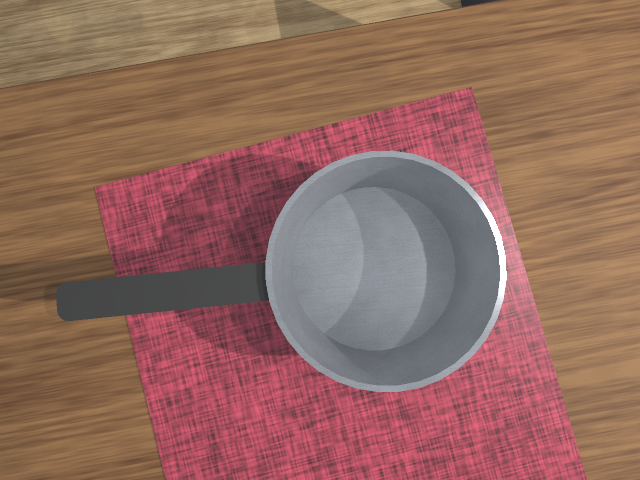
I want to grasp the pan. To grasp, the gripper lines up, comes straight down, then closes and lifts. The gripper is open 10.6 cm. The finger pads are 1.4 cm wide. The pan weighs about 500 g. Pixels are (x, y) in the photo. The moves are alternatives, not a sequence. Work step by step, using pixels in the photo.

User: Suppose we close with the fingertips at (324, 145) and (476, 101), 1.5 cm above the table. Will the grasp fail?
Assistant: Way in: clear.
Between the pads: nothing. They close 1.3 cm to the side of it.
Answer: Yes.

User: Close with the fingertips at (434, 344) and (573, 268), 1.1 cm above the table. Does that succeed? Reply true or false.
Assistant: Way in: a finger hits the pan at (450, 372).
Answer: false
